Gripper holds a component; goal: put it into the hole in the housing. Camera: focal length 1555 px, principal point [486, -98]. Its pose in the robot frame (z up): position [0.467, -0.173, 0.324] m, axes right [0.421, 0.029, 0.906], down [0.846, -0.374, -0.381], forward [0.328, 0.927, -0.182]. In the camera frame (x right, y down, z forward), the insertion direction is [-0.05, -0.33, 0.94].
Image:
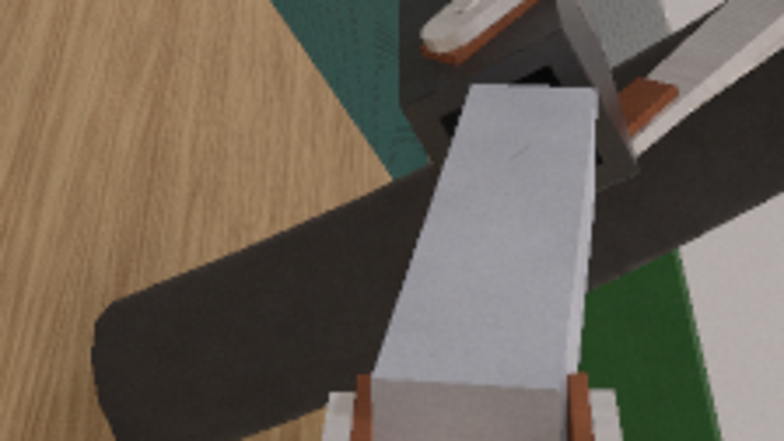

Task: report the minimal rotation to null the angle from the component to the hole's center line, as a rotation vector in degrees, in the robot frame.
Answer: [-6, 1, 9]
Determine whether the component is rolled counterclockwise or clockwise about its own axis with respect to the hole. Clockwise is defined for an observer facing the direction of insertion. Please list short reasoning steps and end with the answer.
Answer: Across its tip, its midline runs from [472, 141] to [595, 147]
Matched to the hole, that would run from [478, 167] to [589, 120]
So it's rolled about 27° clockwise
Final answer: Clockwise
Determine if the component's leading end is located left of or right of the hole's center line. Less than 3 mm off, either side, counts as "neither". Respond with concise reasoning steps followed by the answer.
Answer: Tip at [533, 144], hole at [521, 140]
Gap along the axis ≈ 2.8 mm
Pushed straight in, it lands at [532, 136]
Its miss has a component of 10.8 px right
Scale that way ≈ 5.78 px/mm
Offset = 10.8 / 5.78 = 1.9 mm
Final answer: neither
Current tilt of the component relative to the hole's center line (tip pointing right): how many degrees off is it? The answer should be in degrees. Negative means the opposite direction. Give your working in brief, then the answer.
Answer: Tip at [533, 144]
50 mm back along its center line: [504, 280]
If it were straight, that would be at [562, 311]
The difference has a component of 51.2 px left
At about 7.12 px/mm, that's 51.2 / 7.12 = 7.2 mm
Its back end leans asin(7.2 / 50) = 8° that way, so its tip points right
Final answer: +8
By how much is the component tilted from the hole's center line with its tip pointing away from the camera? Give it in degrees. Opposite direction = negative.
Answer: +7
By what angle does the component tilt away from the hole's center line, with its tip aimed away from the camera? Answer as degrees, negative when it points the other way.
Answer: +7
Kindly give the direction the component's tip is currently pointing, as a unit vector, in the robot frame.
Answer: [0.17, 0.99, 0.01]
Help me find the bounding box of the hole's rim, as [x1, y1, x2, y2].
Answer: [438, 64, 604, 214]
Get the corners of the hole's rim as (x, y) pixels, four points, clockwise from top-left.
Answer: [438, 118], [549, 64], [604, 162], [494, 214]
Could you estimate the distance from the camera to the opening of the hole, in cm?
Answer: 27.2 cm
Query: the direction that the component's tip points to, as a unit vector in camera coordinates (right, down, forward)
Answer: [0.11, -0.23, 0.97]
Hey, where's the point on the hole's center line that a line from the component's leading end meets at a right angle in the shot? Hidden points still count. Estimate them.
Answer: [522, 148]
